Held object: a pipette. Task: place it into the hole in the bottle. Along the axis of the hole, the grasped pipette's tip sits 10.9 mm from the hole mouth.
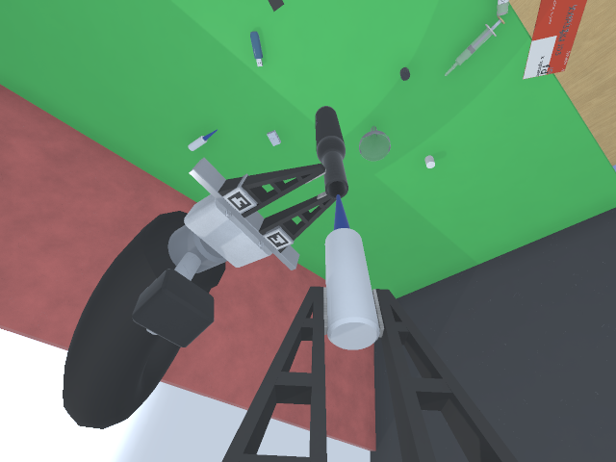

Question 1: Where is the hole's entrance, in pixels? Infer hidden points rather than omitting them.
(336, 189)
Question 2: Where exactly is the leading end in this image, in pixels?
(338, 195)
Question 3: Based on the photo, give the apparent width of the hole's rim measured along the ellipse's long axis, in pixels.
18
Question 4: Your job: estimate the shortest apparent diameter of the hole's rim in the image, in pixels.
16
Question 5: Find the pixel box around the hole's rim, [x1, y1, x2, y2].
[327, 181, 345, 197]
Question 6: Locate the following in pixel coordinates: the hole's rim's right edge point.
(345, 187)
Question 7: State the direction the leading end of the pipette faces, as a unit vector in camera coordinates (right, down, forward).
[0.03, -0.58, 0.82]
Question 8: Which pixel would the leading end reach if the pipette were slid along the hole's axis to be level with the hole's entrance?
(336, 186)
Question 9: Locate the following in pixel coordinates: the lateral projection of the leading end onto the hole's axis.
(338, 199)
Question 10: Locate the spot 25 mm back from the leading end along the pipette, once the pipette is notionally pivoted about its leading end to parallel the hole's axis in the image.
(342, 222)
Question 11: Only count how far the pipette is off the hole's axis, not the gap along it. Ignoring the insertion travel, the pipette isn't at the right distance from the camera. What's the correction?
Move it farther from the camera.
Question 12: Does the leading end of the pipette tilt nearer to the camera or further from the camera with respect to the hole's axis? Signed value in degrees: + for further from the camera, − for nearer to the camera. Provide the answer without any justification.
2
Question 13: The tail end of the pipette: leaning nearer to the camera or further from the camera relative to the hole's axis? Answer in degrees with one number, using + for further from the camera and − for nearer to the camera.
-2
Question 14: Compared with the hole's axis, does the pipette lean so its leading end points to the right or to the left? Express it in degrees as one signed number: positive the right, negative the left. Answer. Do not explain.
1
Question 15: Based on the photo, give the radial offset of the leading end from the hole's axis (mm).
1.9
